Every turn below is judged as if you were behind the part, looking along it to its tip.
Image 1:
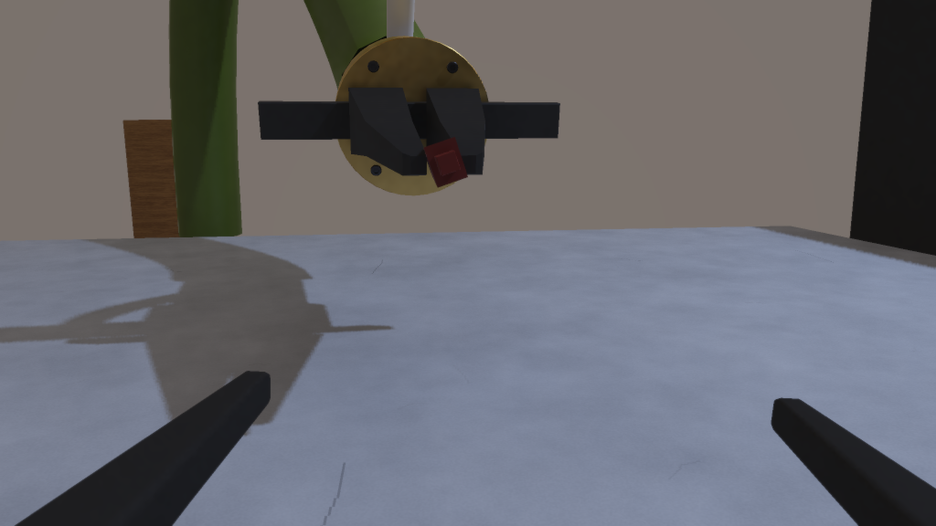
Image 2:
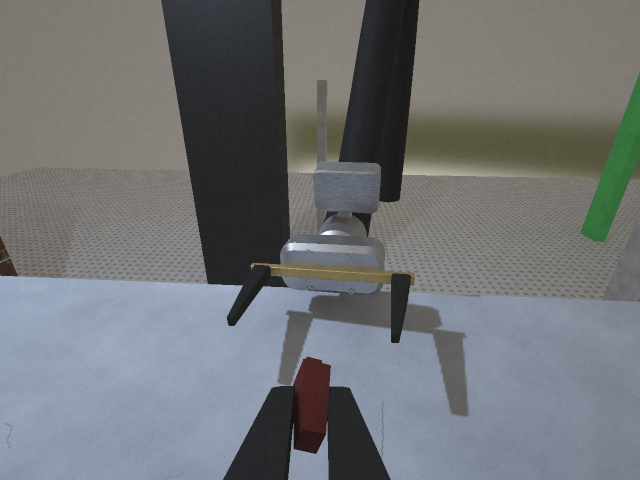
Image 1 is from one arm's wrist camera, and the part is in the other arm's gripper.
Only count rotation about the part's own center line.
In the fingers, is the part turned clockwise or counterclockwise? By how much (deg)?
18° clockwise
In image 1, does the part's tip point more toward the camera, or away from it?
Toward
